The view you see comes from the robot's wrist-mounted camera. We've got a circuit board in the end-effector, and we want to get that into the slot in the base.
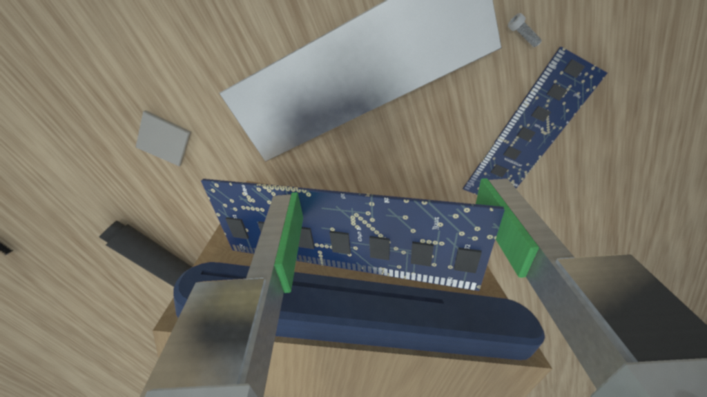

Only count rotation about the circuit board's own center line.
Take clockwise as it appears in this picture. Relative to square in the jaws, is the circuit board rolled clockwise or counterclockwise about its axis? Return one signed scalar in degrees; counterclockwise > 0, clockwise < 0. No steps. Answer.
-16
